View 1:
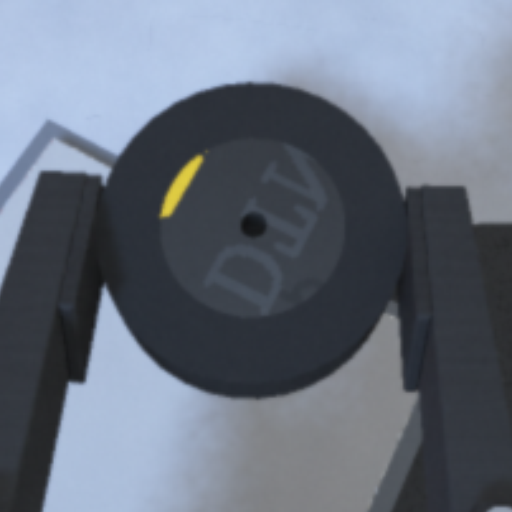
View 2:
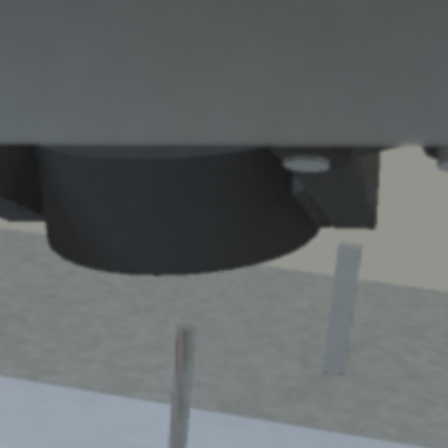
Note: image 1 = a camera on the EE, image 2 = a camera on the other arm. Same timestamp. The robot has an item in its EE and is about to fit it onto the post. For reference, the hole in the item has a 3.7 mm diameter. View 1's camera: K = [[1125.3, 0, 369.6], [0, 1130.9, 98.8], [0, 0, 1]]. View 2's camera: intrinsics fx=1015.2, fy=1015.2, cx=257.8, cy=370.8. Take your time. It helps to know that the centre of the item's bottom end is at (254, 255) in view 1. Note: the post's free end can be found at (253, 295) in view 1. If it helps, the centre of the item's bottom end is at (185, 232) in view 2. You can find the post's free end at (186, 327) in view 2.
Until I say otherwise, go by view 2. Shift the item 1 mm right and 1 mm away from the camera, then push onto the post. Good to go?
No. That move goes the wrong way. Tilt the item's upper end 8° right and 5° away from the camera, pivoting on its bottom. Move the item 1 mm right and 1 mm towards the camera. Then push it straight on.
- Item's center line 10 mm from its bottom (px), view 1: (253, 237)
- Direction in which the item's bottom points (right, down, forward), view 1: [-0.09, 0.38, 0.92]
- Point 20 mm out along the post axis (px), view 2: (196, 203)
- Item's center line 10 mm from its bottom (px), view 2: (181, 169)
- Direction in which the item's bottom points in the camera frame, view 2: [0.04, 0.91, 0.41]
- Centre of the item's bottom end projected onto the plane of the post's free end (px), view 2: (179, 323)
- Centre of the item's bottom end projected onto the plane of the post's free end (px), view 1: (243, 288)
